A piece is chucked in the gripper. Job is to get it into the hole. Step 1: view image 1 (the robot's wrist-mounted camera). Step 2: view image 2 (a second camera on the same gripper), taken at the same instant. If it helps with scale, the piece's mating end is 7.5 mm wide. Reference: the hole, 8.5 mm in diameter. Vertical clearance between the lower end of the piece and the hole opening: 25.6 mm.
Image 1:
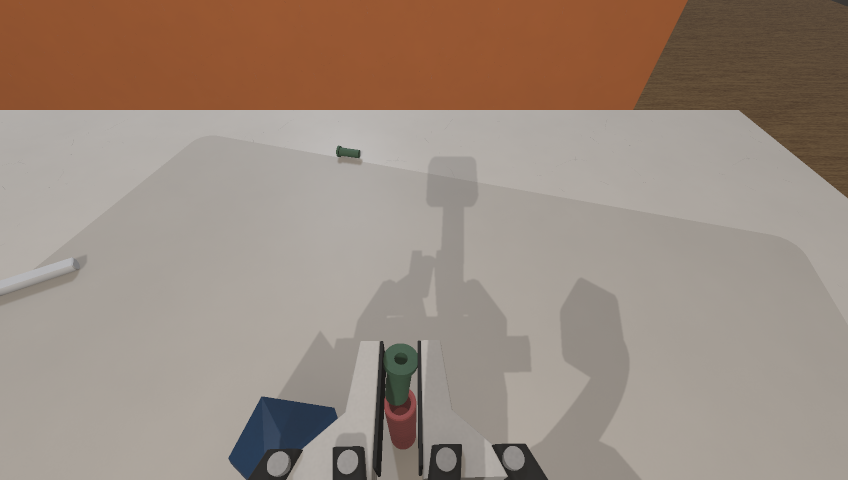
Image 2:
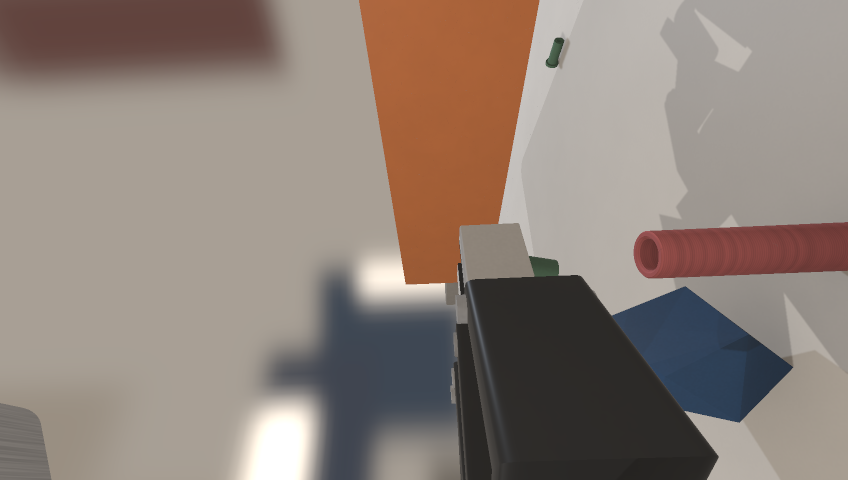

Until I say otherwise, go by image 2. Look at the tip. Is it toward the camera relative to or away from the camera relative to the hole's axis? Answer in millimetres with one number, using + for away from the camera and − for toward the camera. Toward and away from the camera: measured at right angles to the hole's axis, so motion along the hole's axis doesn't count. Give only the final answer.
-3
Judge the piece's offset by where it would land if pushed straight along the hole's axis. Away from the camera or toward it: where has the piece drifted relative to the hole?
Toward it
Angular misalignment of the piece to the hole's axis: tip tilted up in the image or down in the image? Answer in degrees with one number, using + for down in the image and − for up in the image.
11.2
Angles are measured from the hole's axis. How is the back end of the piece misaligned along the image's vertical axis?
Tilted up
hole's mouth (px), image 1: (399, 402)
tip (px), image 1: (396, 394)
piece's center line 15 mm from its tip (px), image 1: (399, 368)
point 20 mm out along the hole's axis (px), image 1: (397, 384)
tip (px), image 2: (553, 274)
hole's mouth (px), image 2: (646, 254)
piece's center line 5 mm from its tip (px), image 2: (534, 271)
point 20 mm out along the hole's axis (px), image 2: (570, 258)
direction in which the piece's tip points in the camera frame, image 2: [0.99, 0.15, -0.05]
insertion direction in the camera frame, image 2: [1.00, -0.04, -0.02]
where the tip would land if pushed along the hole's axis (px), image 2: (654, 270)
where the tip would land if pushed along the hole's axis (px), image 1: (399, 416)
